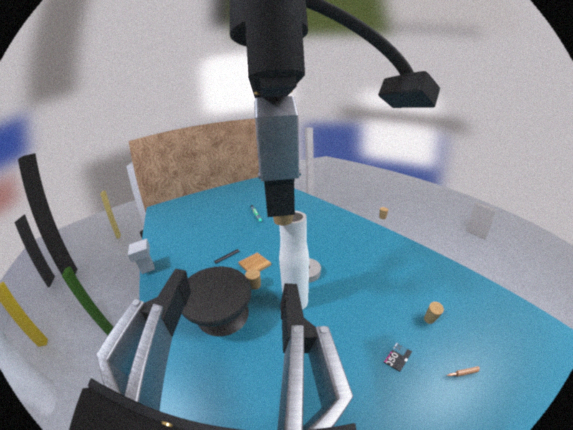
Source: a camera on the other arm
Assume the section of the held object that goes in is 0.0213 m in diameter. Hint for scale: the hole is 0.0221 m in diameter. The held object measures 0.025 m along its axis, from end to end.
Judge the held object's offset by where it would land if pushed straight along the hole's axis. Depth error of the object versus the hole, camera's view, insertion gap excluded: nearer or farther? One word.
nearer

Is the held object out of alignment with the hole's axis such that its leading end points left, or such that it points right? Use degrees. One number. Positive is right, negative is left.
0

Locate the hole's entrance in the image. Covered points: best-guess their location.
[292, 216]

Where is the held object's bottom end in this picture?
[283, 221]

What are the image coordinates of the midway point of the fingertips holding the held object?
[279, 206]

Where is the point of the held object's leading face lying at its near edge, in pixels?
[283, 225]

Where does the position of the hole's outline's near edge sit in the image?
[293, 221]

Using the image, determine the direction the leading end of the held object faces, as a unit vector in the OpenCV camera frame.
[0.05, 0.89, 0.44]

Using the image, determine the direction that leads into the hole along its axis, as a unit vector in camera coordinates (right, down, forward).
[0.05, 0.90, 0.44]

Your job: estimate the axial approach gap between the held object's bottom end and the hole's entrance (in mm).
3.1 mm

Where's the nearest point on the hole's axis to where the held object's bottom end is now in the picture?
[292, 214]

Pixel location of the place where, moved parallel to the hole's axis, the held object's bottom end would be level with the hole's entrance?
[283, 223]

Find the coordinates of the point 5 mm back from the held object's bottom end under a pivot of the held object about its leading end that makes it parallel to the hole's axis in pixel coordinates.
[283, 216]
